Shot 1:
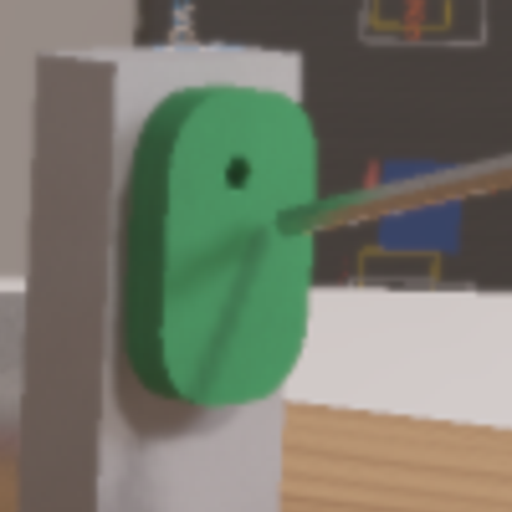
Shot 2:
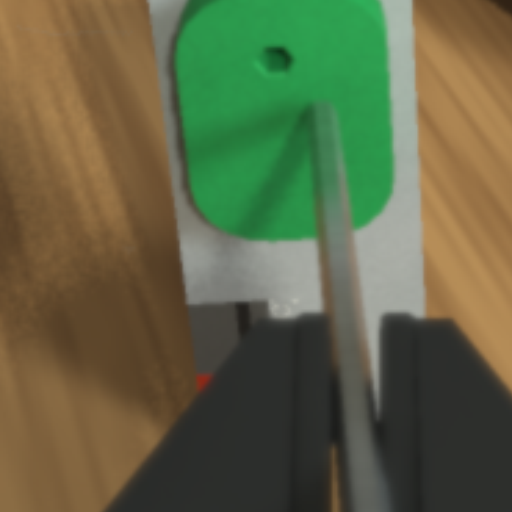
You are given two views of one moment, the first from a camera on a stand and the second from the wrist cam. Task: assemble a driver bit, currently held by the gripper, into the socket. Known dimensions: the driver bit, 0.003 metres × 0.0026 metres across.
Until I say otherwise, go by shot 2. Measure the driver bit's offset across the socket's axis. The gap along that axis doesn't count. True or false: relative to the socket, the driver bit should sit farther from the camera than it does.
False
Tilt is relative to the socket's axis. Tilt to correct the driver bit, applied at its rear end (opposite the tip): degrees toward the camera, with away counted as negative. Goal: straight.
-17°
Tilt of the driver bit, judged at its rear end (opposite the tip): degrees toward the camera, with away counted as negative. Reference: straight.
17°
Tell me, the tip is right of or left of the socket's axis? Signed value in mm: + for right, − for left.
5
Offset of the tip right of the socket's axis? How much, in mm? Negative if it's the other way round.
5
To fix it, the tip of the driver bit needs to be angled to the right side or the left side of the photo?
It needs to be angled to the right side.
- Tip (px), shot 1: (283, 224)
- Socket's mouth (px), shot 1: (238, 174)
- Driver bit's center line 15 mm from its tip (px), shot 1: (401, 195)
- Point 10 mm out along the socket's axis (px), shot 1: (314, 185)
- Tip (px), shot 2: (321, 113)
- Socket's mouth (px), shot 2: (274, 61)
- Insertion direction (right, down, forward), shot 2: [-0.02, -0.46, 0.89]
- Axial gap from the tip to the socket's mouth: 2 mm
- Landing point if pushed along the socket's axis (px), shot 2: (321, 99)
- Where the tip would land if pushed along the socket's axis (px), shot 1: (266, 221)
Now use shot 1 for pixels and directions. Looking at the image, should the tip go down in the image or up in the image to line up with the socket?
Up
